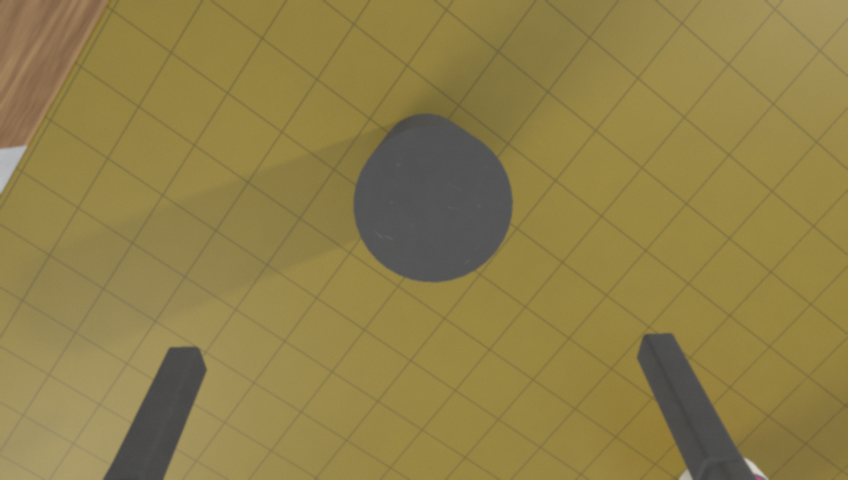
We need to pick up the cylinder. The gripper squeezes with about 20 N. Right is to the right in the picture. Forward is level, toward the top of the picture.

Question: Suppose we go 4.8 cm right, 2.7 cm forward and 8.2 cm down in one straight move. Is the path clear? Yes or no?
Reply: No
